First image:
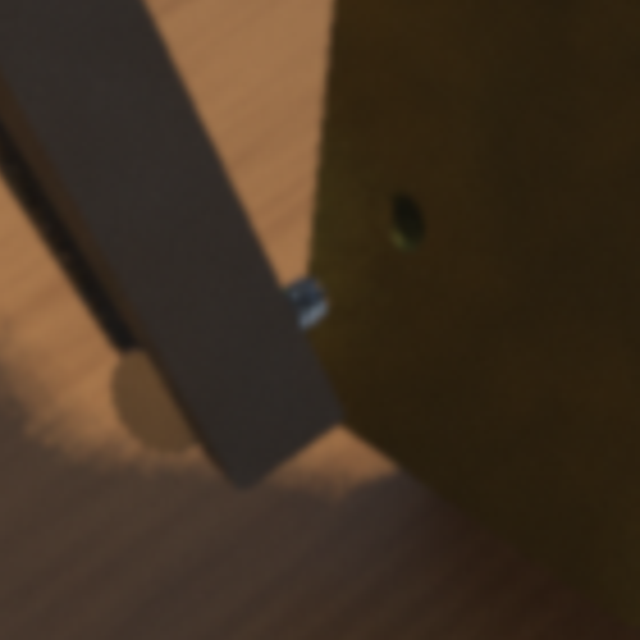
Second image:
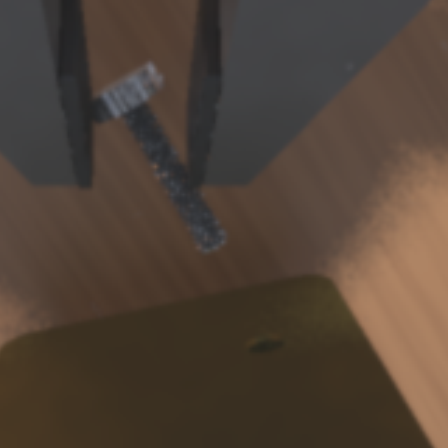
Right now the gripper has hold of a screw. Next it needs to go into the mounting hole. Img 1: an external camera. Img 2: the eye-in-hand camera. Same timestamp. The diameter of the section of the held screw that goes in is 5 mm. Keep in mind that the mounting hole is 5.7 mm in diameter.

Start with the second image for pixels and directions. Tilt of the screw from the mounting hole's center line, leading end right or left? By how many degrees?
Right, 18 degrees
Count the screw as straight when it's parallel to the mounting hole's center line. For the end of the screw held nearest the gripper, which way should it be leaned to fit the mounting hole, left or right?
right
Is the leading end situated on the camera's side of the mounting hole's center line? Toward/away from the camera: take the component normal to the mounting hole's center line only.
No
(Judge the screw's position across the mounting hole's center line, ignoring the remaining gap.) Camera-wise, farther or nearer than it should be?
Farther
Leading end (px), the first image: (309, 297)
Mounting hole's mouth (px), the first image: (404, 220)
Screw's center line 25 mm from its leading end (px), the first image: (178, 386)
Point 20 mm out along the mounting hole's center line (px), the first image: (261, 266)
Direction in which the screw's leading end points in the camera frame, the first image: [0.60, -0.43, 0.67]
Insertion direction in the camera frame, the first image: [0.82, -0.29, 0.50]
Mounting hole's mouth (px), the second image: (265, 343)
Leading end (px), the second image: (214, 244)
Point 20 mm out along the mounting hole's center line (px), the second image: (242, 223)
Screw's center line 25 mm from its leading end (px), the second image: (132, 105)
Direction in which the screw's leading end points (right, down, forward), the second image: [0.51, 0.83, 0.23]
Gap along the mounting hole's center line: 17 mm
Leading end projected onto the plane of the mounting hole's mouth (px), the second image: (234, 344)
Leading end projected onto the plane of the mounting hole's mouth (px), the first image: (430, 257)
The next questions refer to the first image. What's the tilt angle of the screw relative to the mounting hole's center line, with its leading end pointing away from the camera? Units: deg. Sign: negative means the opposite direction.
14
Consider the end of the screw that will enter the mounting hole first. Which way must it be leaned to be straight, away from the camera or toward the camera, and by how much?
Toward the camera, 14°
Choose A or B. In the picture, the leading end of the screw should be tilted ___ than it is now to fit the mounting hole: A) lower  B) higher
A
